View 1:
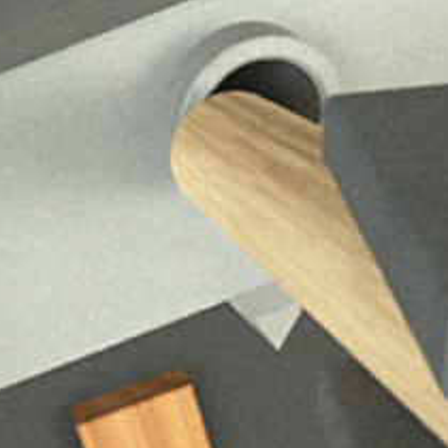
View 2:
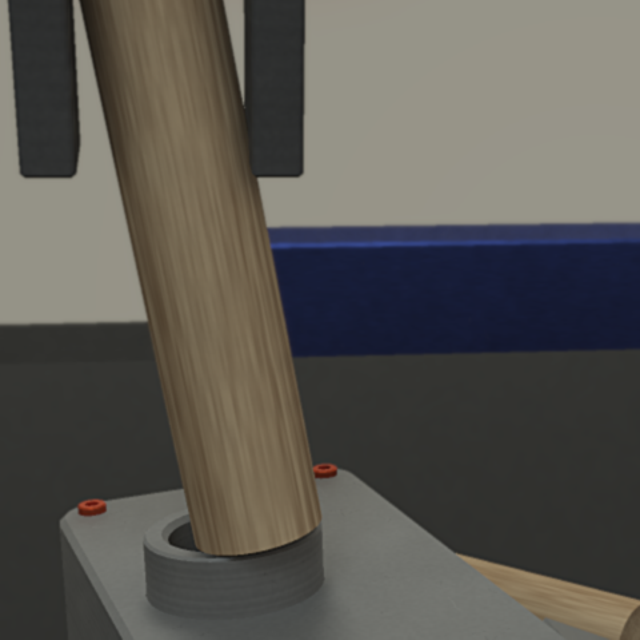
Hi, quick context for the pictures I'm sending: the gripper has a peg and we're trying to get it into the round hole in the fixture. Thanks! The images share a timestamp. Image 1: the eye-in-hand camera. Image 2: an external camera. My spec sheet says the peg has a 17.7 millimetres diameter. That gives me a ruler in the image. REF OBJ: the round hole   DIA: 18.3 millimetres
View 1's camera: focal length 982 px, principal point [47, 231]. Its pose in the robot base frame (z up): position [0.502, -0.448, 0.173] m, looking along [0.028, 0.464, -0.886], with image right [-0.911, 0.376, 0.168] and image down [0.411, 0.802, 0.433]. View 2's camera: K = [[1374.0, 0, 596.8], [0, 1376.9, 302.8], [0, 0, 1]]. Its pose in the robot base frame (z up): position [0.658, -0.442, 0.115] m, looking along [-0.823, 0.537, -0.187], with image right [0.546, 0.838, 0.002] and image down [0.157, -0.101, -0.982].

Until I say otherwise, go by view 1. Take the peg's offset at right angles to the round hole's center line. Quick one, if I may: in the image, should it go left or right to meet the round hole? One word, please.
right

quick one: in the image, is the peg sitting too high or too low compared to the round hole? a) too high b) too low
b

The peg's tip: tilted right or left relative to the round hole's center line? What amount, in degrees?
right, 1°

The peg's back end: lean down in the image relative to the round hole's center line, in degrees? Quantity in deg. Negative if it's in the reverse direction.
-8
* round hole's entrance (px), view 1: [263, 121]
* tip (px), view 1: [230, 152]
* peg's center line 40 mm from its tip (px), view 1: [353, 239]
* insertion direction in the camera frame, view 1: [-0.17, -0.43, 0.89]
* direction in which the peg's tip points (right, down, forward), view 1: [-0.15, -0.30, 0.94]
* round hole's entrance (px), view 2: [233, 527]
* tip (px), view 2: [259, 528]
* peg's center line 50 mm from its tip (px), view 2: [188, 179]
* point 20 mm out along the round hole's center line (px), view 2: [227, 392]
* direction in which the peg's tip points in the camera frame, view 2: [0.13, 0.97, 0.23]
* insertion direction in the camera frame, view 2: [0.00, 0.98, 0.19]
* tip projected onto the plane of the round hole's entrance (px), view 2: [259, 538]
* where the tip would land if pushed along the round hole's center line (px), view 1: [227, 149]
